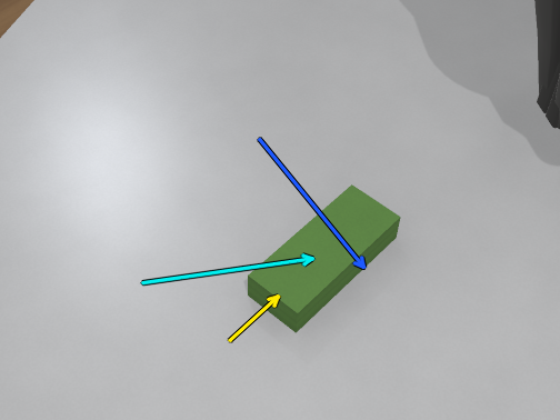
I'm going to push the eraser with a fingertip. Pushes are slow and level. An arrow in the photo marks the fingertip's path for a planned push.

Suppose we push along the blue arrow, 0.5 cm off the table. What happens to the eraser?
It slides, and turns clockwise by about 60° (seen from above).
